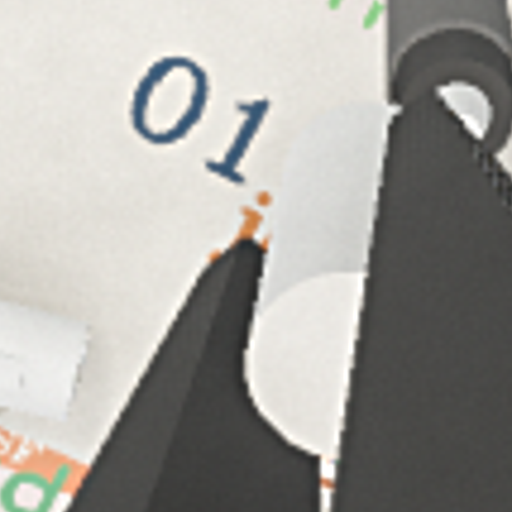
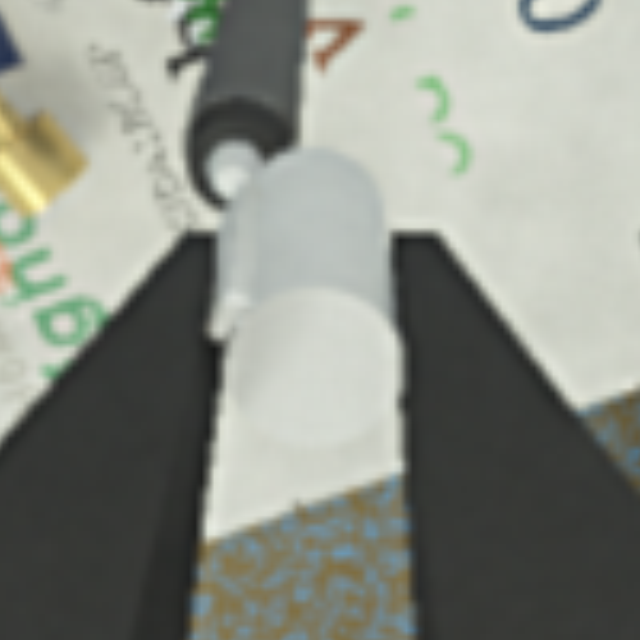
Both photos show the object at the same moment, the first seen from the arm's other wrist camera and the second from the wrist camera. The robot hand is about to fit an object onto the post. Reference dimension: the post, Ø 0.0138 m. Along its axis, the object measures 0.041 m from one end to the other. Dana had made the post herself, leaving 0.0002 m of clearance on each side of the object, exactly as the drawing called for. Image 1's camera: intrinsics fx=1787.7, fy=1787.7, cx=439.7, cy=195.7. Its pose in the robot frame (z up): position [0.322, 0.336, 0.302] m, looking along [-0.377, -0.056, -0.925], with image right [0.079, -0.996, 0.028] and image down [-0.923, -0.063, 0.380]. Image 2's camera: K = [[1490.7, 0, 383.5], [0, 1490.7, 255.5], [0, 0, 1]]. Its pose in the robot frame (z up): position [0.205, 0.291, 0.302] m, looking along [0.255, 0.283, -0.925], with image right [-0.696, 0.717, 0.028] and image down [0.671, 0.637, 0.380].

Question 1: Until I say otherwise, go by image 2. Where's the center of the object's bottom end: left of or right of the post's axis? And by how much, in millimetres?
Right, 10 mm

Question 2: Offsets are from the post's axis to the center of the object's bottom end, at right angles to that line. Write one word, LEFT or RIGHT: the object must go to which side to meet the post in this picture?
LEFT

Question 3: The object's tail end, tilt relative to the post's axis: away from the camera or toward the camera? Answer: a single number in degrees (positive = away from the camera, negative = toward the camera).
+1

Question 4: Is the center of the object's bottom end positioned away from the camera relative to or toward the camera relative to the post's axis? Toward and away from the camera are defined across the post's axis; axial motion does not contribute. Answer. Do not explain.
Away

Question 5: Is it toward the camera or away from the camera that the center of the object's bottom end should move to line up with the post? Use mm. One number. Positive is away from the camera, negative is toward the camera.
-2

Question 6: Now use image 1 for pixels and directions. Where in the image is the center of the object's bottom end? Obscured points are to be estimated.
[368, 180]

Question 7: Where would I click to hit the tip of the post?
[459, 133]

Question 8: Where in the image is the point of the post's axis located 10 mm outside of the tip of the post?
[463, 168]

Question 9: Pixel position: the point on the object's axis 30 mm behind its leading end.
[357, 308]

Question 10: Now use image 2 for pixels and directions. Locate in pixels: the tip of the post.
[232, 183]

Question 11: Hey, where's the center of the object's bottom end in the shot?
[313, 213]

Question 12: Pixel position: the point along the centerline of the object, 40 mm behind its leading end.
[314, 364]

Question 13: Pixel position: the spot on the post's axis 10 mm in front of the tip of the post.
[227, 212]

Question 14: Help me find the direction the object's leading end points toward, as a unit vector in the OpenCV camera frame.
[-0.05, -0.39, 0.92]

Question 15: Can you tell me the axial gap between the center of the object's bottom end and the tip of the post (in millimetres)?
3 mm

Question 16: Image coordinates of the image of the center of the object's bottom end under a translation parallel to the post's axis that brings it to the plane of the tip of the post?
[313, 205]

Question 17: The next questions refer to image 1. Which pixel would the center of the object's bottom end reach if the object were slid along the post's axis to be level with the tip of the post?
[368, 170]
